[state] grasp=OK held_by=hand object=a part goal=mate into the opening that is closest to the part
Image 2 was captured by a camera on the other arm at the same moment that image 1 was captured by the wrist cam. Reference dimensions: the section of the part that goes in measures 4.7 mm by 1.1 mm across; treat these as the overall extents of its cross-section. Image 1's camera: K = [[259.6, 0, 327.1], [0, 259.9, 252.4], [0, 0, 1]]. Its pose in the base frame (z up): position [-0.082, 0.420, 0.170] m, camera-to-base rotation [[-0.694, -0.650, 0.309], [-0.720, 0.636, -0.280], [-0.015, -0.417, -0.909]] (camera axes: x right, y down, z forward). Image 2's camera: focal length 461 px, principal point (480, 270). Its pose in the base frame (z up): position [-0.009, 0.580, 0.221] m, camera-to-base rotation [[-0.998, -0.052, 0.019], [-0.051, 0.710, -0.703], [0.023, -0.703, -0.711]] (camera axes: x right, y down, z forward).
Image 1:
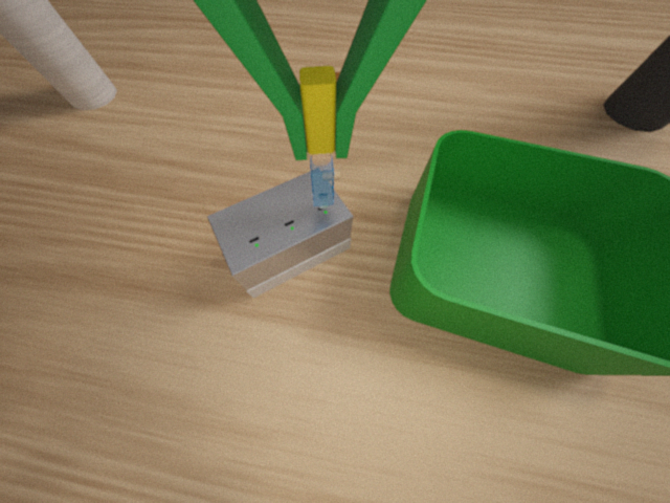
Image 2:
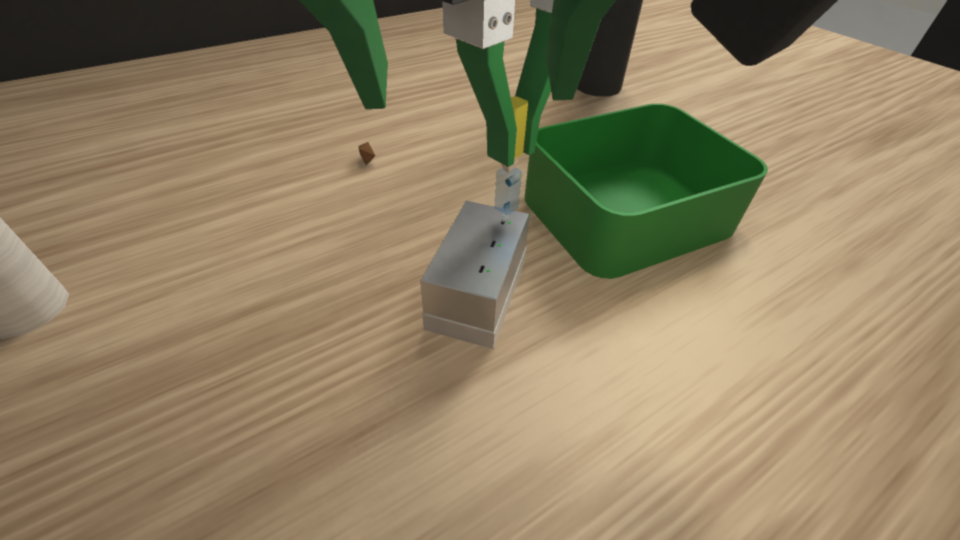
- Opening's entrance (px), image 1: (322, 207)
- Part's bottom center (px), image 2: (505, 219)
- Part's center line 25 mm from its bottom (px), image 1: (322, 178)
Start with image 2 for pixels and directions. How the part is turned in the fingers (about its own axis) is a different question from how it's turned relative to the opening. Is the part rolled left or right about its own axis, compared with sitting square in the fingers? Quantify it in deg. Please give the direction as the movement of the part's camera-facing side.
Unclear from this view: probably between 24 deg left and 9 deg right. I'd look again from closer, or from another side.
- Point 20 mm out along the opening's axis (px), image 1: (321, 185)
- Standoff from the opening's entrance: 1.2 mm
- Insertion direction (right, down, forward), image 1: [0.01, 0.42, 0.91]
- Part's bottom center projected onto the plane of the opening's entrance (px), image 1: (323, 208)
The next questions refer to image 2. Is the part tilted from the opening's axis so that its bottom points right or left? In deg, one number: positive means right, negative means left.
0
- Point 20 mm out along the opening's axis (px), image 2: (505, 194)
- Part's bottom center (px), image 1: (323, 207)
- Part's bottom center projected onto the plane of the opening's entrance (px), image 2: (505, 221)
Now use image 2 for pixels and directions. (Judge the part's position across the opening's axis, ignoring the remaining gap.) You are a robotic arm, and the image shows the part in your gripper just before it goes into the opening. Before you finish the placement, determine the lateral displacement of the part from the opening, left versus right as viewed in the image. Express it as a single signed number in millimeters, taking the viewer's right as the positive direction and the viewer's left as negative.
+1.2 mm
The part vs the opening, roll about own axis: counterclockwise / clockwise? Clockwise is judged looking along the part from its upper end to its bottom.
Clockwise
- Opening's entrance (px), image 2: (503, 221)
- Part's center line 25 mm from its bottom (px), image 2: (508, 185)
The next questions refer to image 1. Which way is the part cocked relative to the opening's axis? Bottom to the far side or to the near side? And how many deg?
0 deg
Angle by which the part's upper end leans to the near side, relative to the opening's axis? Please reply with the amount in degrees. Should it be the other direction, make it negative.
0
